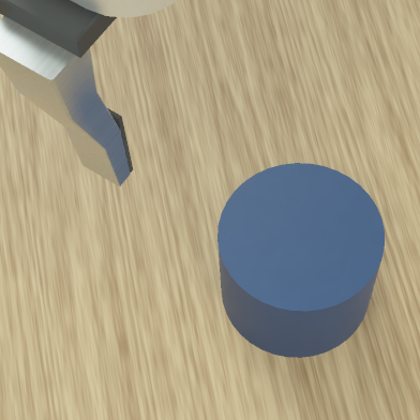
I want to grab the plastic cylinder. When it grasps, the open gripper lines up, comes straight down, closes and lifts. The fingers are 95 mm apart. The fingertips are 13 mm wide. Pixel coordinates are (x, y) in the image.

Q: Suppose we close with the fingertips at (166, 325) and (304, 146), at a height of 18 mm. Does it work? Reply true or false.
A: false
